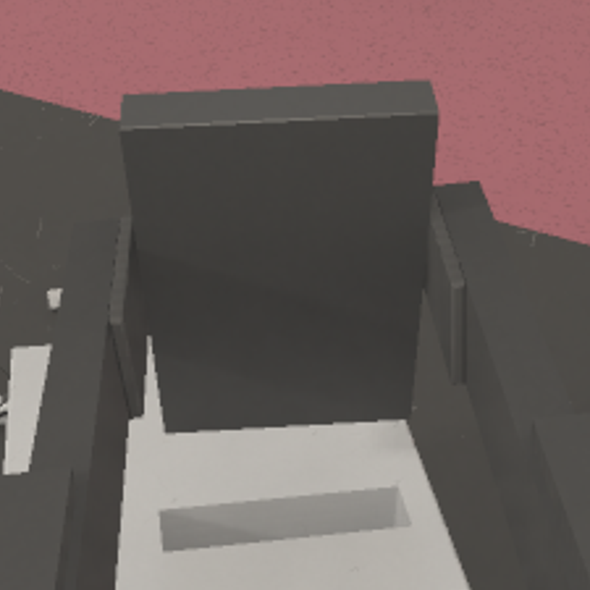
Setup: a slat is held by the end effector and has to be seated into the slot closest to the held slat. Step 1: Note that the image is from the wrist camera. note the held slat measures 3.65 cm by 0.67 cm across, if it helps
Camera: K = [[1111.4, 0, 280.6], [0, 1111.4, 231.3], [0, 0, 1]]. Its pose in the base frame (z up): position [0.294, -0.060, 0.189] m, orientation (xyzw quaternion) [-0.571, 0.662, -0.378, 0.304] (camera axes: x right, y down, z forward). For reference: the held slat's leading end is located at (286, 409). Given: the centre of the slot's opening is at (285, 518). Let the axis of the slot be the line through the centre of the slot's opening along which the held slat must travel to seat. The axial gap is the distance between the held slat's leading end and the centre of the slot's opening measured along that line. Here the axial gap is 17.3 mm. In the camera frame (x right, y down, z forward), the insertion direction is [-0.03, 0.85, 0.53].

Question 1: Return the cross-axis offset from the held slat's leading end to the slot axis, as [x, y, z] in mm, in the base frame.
[-5.3, 0.6, 0.0]

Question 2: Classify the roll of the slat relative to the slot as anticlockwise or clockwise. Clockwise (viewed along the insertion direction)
Clockwise

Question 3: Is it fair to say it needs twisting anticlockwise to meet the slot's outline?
Yes

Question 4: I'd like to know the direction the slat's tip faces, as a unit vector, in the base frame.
[0.18, -0.08, -0.98]

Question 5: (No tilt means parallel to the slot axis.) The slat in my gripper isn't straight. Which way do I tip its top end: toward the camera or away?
Away from the camera.

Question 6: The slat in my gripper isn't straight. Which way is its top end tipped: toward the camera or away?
Toward the camera.
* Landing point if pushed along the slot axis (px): (283, 492)
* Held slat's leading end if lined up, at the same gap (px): (288, 434)
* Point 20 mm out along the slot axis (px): (289, 419)

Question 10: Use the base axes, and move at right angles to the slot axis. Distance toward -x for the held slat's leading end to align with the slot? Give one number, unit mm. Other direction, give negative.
5.3

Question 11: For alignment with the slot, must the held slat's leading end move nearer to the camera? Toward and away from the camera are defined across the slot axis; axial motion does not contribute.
Yes

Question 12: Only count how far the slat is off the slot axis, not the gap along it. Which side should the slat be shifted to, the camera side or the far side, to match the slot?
The camera side, 5.4 mm.

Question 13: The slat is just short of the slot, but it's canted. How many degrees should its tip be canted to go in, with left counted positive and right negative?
+2°

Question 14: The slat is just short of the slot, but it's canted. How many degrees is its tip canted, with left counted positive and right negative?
-2°
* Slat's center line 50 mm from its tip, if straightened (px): (299, 108)
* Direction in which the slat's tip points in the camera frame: [0.02, 0.73, 0.68]
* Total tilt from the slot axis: 11°
